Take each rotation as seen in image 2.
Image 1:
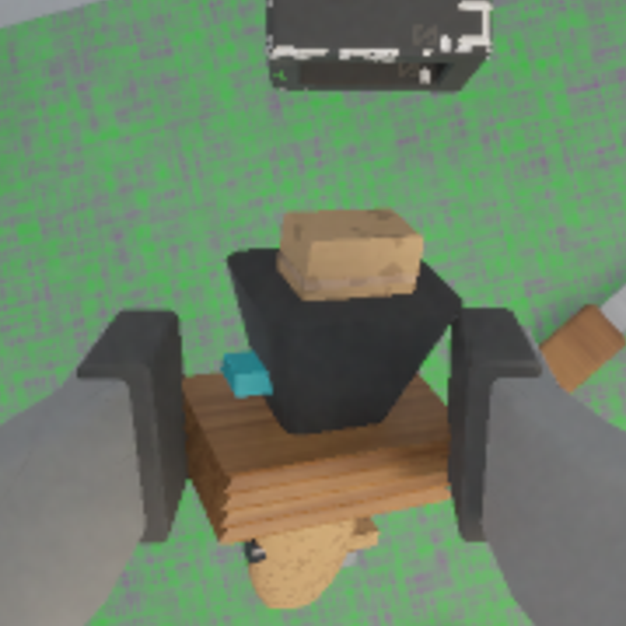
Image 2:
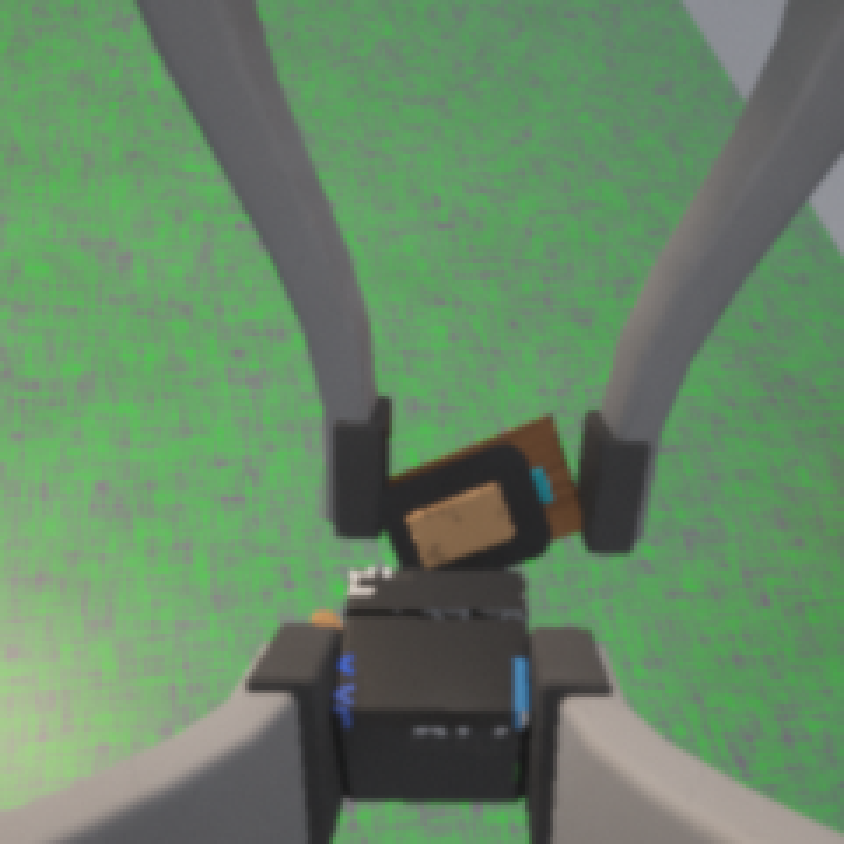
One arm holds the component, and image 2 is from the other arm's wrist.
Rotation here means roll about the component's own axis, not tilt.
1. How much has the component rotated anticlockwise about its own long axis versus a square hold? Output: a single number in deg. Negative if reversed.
+25

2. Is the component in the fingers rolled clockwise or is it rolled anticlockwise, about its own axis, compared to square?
Anticlockwise
